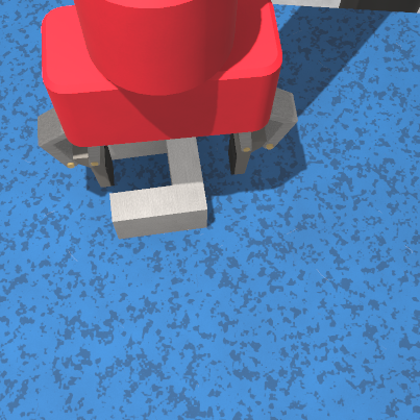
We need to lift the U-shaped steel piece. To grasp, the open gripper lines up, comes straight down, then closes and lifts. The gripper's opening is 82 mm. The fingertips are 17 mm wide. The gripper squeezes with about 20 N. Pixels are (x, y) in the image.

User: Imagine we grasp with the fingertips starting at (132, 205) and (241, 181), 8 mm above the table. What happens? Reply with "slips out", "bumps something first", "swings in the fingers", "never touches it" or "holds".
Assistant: bumps something first
